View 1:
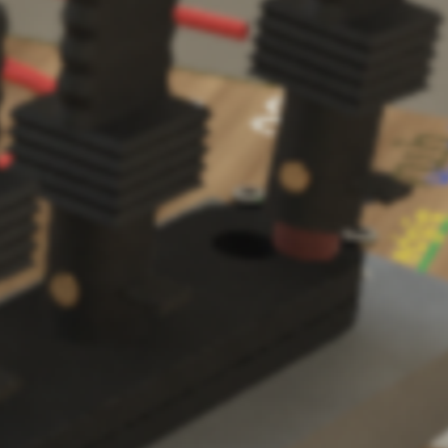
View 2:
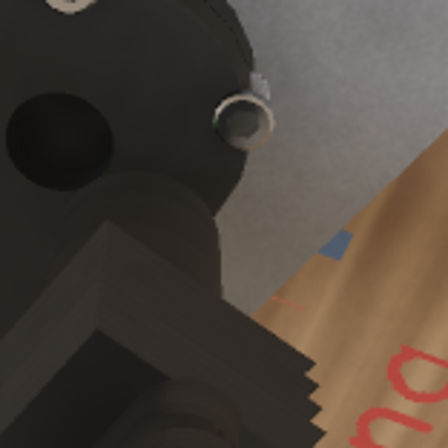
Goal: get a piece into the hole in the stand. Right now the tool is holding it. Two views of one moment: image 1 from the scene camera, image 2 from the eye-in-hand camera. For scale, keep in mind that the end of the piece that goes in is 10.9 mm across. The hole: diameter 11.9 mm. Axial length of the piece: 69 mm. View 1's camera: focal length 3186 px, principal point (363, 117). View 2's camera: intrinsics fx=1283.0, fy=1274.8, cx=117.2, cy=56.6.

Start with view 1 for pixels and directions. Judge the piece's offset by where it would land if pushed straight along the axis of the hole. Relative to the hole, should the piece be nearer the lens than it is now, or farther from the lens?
Farther
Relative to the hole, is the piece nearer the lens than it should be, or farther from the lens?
Nearer
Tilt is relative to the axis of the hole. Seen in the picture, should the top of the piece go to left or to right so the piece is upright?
left
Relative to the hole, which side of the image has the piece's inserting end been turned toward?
Left
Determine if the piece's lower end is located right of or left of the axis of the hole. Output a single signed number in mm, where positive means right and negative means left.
10
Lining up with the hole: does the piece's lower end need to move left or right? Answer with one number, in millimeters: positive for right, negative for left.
-10
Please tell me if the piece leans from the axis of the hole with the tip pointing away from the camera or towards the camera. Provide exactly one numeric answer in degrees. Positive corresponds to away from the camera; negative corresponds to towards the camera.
-1
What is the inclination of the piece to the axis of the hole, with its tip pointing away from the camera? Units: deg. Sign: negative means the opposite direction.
-1
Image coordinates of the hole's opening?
(246, 245)
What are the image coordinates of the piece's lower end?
(304, 247)
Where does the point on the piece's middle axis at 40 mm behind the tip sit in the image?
(349, 27)
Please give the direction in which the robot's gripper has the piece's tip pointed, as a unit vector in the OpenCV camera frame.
[-0.19, 0.92, 0.35]
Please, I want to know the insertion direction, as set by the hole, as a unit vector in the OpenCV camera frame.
[-0.11, 0.92, 0.37]
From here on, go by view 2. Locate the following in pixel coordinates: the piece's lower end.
(139, 214)
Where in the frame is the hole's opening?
(59, 142)
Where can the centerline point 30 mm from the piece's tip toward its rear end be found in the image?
(125, 383)
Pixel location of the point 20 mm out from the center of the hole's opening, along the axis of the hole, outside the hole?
(21, 235)
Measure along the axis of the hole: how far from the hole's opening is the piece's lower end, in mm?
3 mm
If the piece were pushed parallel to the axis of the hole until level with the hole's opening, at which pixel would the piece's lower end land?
(142, 200)
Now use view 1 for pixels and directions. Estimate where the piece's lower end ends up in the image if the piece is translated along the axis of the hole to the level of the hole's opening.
(302, 264)
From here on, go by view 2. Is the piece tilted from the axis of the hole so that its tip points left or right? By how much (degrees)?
Left, 4°
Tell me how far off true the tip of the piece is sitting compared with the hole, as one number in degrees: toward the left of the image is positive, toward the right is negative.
4°
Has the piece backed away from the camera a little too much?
Yes
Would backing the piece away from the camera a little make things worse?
Yes
